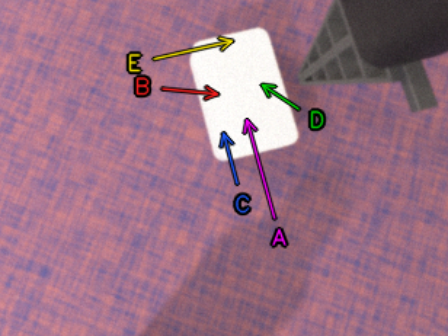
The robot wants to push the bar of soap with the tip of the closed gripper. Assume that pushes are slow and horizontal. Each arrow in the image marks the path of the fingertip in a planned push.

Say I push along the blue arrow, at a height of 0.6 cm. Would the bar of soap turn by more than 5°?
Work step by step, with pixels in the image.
The push goes from (237, 184) to (223, 133).
In the image, it goes mostly up.
The center of mass is at (240, 95).
The push's line passes left of the center of mass.
Pushing up, left of the center of mass, turns it clockwise.
Answer: Yes
